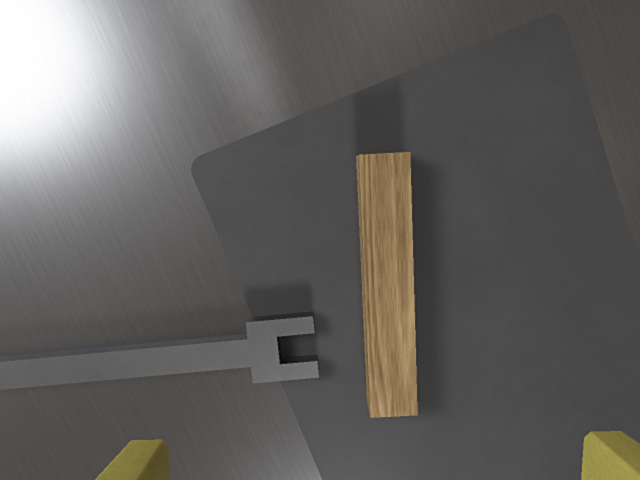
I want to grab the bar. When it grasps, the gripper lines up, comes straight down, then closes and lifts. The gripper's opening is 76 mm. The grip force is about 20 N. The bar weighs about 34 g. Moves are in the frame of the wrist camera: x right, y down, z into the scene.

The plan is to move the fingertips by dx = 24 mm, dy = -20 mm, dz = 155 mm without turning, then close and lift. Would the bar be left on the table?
No

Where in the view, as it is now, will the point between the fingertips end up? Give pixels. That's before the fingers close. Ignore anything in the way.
(387, 284)

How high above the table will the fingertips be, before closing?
8 mm
